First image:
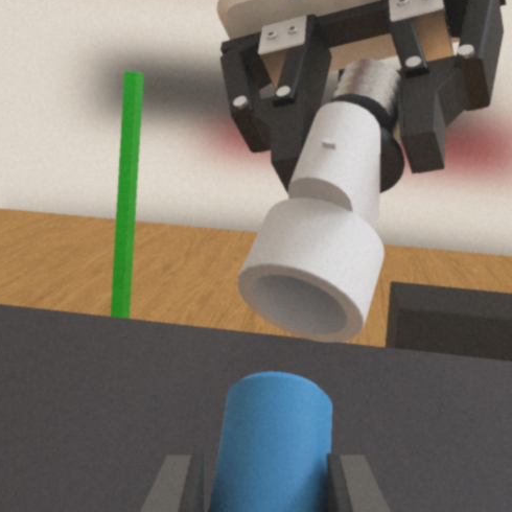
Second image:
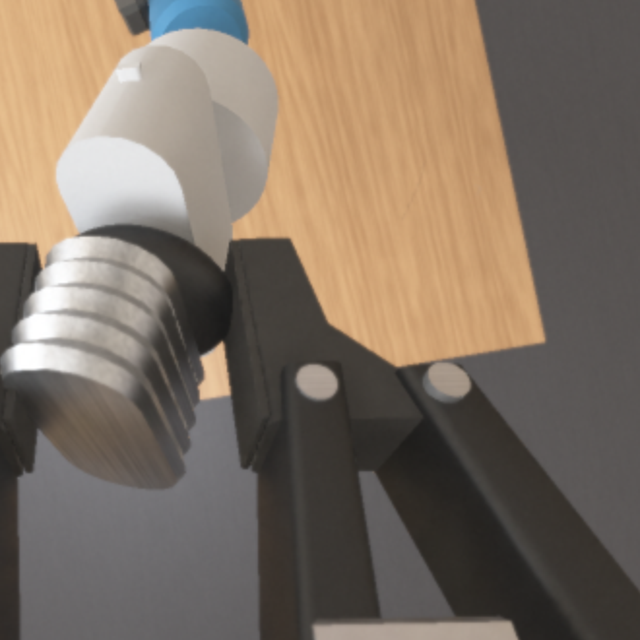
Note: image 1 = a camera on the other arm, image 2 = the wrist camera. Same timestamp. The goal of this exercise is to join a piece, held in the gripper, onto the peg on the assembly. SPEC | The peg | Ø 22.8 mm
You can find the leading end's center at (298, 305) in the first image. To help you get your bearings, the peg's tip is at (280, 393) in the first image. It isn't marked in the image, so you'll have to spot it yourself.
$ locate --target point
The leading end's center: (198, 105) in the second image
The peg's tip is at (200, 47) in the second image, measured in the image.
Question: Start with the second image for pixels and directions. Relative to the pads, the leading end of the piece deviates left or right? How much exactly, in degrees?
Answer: 15° right
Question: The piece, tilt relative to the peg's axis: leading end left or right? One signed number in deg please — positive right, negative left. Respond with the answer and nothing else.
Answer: 15
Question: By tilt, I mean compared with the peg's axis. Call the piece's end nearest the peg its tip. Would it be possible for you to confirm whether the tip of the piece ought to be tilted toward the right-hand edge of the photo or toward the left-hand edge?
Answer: It ought to be tilted toward the left-hand edge.
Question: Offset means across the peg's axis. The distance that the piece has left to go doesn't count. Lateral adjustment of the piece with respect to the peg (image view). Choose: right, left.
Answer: Right
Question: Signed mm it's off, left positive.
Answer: 2.3 mm
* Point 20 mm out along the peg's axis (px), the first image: (288, 313)
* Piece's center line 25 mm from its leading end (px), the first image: (328, 226)
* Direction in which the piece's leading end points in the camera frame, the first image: [-0.36, 0.68, -0.64]
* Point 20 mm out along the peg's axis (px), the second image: (208, 97)
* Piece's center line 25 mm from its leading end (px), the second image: (174, 186)
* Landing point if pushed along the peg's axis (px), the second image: (190, 49)
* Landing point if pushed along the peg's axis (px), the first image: (290, 393)
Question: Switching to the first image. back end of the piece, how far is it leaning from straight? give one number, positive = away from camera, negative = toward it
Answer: -5°
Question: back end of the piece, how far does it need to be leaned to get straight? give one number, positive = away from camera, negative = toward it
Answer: +5°
